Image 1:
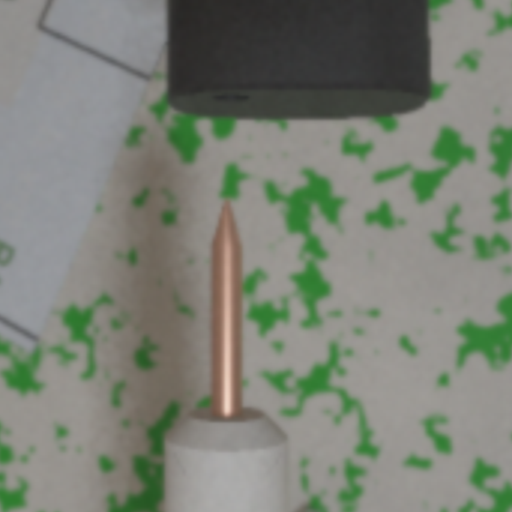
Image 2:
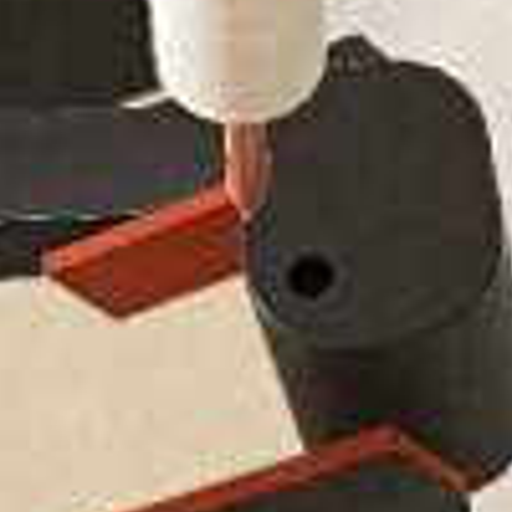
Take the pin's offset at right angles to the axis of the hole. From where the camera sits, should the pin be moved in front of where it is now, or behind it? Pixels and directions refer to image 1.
behind
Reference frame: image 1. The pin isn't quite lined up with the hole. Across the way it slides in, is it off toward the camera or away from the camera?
toward
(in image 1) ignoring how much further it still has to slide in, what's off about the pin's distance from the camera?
it's too close
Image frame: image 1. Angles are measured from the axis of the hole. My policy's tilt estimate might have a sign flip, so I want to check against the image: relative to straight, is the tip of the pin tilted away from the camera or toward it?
The tip is tilted toward the camera.
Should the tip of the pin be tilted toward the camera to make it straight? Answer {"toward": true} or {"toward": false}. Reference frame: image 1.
{"toward": false}
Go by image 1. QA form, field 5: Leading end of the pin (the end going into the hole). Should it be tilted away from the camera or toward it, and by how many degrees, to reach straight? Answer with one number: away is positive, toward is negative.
9°
